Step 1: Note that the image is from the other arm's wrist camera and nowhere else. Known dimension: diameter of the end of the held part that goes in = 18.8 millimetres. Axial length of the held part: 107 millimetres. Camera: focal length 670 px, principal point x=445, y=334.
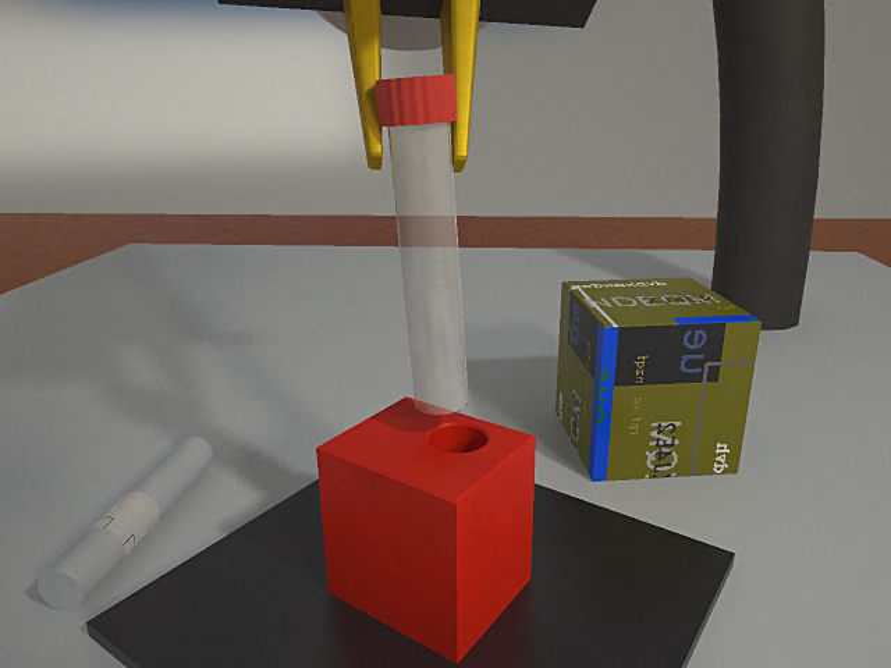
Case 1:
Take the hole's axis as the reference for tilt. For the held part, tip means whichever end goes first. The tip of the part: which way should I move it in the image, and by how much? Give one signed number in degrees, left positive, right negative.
4°
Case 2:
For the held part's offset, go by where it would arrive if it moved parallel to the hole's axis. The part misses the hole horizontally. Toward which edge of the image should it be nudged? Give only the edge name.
right
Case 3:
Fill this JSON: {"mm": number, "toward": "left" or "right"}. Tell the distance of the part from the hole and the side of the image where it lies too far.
{"mm": 5, "toward": "left"}
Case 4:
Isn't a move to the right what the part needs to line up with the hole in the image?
Yes
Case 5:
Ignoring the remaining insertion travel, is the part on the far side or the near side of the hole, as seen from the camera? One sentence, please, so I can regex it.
It is on the far side.
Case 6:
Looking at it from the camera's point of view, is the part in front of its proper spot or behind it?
behind
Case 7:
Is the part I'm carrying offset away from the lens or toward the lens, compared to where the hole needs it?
It's offset away from the lens.
